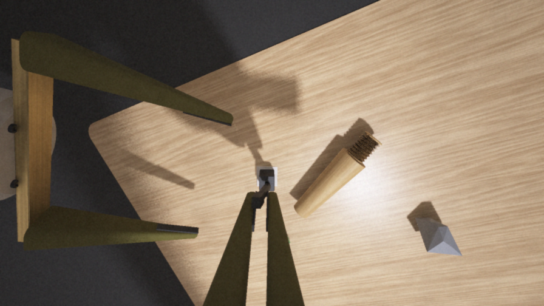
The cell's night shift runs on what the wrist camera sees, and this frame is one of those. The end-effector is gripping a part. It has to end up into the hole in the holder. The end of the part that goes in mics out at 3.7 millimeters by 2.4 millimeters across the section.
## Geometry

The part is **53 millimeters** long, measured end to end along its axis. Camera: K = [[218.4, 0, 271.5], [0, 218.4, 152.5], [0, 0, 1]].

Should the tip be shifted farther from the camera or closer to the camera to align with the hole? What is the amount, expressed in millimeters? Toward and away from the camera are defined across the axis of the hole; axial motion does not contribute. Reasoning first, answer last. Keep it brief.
Tip at (268, 185), hole at (266, 183)
Gap along the axis ≈ 0.7 mm
Pushed straight in, it lands at (268, 184)
Its miss has a component of 0.6 px farther from the camera
Scale that way ≈ 1.04 px/mm
Offset = 0.6 / 1.04 = 0.6 mm
Answer: 0.6 mm closer

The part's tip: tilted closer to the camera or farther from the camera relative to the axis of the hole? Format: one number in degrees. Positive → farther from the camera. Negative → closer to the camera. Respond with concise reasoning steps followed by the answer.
Tip at (268, 185)
50 mm back along its center line: (256, 201)
If it were straight, that would be at (267, 222)
The difference has a component of 18.4 px closer to the camera
At about 1.34 px/mm, that's 18.4 / 1.34 = 13.7 mm
Its rear end leans asin(13.7 / 50) = 16° that way, so its tip points farther from the camera
Answer: 16
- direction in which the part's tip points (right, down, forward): [0.13, -0.06, 0.99]
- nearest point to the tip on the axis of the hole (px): (266, 184)
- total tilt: 18°
